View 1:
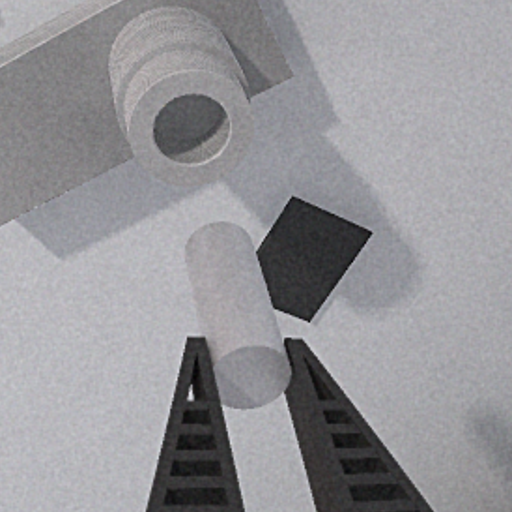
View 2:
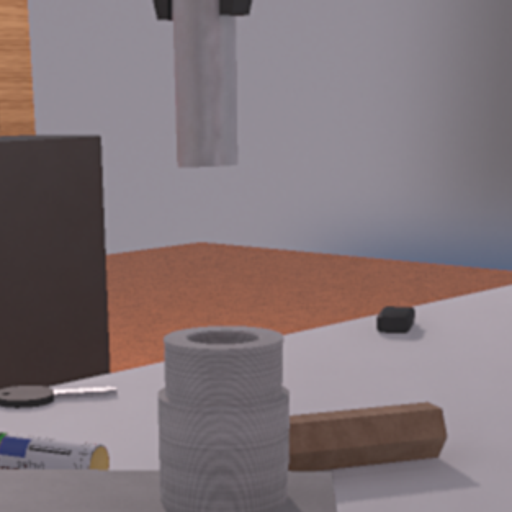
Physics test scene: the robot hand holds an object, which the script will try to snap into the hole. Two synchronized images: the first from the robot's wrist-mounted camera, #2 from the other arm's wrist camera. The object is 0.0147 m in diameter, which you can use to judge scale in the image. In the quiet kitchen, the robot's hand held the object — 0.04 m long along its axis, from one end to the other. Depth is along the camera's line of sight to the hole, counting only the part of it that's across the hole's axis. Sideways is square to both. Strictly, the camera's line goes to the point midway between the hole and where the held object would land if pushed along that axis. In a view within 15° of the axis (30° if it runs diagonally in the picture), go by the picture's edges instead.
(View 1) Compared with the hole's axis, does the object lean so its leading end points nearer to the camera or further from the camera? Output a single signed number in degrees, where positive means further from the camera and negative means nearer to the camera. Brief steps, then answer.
If it were straight, the object would be seen about 35° from end-on
It's seen about 34° from end-on
Its rear end leans 35 - 34 = 1° nearer to the camera, so its leading end points further from the camera
Final answer: 1
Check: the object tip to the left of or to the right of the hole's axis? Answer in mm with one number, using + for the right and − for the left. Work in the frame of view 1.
-2.3
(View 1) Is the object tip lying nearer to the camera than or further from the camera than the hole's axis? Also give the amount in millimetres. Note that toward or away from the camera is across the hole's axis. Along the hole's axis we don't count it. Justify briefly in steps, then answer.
View 1: leading end at (218, 251), hole at (192, 130)
View 2: leading end at (207, 165), hole at (223, 336)
Let g be the gap along the axis, d the offset away from view 1's camera, and s the offset to the right in view 1
s ≈ -2.3 mm
In view 1 it looks 25.6 mm out along the axis: 0.46 g + 0.89 d + 0.01 s = 25.6
In view 2 it looks 40.6 mm out along the axis: 0.98 g - 0.18 d - 0.04 s = 40.6
Solving: g = 42.6 mm, d = 6.8 mm
Final answer: further, 6.8 mm
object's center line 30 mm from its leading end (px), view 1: (241, 342)
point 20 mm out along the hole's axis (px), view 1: (204, 169)
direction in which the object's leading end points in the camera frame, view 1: [0.03, -0.57, 0.82]
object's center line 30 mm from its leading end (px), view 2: (204, 28)
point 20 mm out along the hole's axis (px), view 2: (223, 258)
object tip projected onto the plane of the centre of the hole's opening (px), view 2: (208, 341)
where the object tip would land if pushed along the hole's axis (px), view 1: (190, 157)
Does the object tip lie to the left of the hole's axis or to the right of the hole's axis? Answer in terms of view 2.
left
